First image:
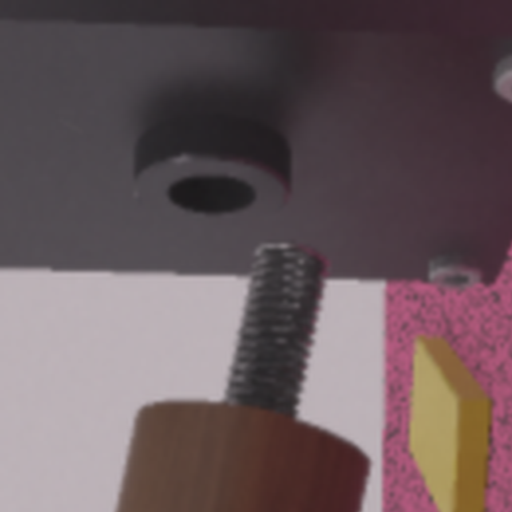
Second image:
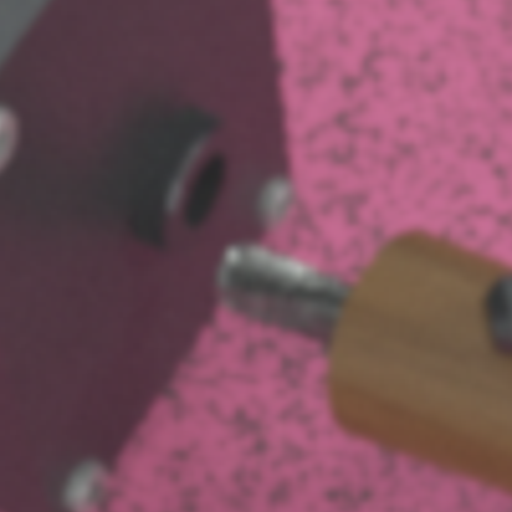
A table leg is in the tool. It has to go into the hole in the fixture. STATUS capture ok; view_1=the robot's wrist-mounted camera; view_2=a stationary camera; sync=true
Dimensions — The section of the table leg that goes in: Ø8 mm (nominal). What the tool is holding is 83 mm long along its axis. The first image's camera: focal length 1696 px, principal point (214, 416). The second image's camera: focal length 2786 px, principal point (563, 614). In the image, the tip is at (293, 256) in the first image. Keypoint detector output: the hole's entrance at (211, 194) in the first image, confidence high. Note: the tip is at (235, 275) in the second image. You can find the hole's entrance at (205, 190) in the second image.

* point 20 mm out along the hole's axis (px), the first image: (206, 380)

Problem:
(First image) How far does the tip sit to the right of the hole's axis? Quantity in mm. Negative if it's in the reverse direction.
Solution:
8.5

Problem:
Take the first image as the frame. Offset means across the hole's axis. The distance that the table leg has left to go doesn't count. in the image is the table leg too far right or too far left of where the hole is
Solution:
too far right
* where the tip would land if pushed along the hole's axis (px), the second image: (197, 257)

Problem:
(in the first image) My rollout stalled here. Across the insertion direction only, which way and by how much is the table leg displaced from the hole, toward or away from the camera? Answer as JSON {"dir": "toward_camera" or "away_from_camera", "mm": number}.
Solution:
{"dir": "away_from_camera", "mm": 3.7}

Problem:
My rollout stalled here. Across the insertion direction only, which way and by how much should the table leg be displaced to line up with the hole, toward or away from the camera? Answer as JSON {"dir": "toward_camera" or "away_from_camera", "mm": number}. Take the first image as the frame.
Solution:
{"dir": "toward_camera", "mm": 3.7}
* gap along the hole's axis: 5.0 mm

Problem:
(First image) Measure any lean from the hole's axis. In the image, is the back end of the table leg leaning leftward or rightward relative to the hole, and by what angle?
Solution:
Leftward, 11°

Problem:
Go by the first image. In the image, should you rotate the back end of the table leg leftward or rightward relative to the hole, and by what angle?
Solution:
Rightward, 11°
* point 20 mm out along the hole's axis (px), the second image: (365, 262)
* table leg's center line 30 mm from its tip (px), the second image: (464, 362)
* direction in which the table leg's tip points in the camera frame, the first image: [0.21, -0.94, 0.28]
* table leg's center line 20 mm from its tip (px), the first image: (253, 440)
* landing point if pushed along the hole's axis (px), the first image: (294, 212)
